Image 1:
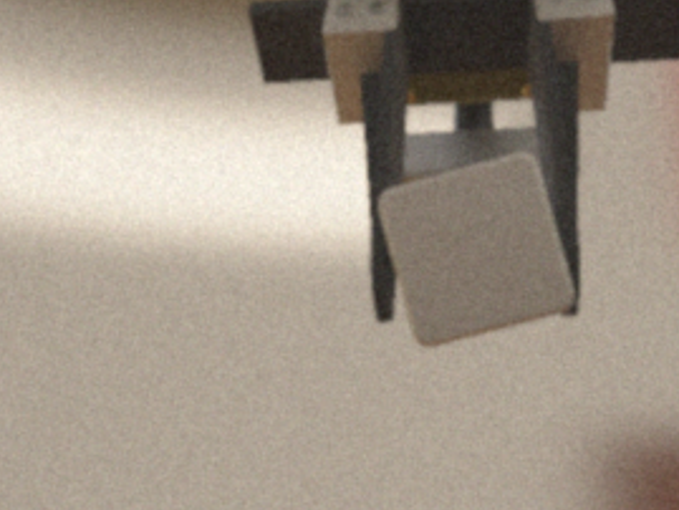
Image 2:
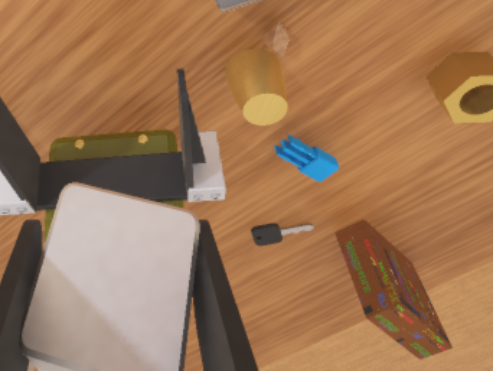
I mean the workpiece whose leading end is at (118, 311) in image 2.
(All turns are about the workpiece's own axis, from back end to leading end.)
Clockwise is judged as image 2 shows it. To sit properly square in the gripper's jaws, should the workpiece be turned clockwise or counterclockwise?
counterclockwise
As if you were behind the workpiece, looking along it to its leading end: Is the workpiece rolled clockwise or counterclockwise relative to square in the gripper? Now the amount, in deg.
13° clockwise
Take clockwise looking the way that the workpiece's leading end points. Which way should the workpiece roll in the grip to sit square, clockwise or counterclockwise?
counterclockwise
